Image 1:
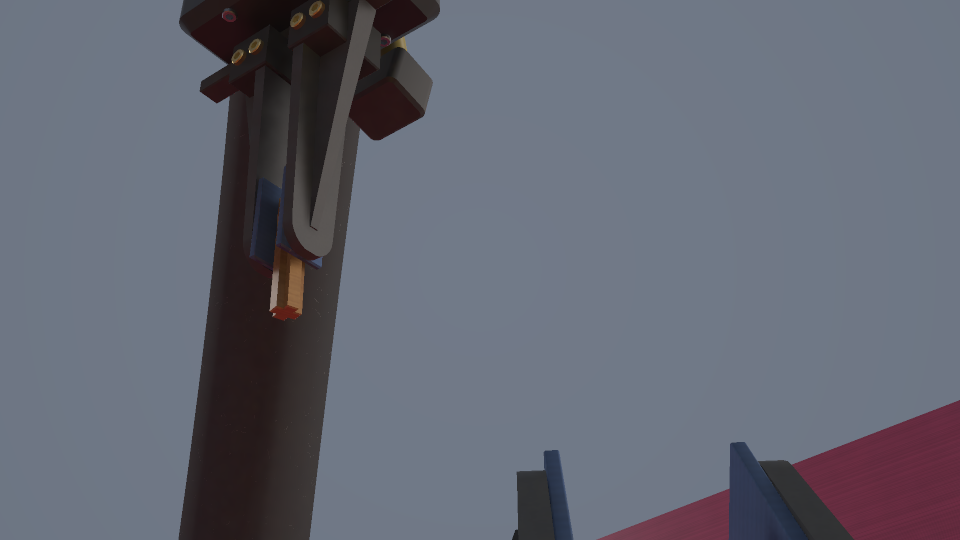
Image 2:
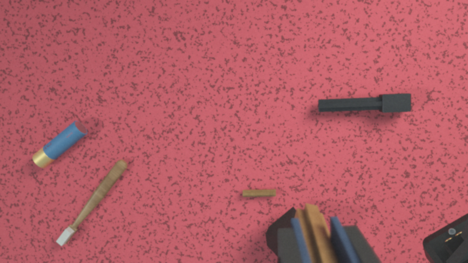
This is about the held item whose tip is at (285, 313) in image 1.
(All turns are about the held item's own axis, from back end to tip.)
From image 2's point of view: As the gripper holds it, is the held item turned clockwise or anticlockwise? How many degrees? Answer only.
15° clockwise

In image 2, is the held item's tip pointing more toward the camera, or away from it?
Away

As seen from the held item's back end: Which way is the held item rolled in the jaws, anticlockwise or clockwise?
Clockwise

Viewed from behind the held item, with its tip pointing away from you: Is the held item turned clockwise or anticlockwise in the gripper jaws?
Clockwise

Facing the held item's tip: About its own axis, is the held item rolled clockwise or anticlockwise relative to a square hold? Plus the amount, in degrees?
15° anticlockwise
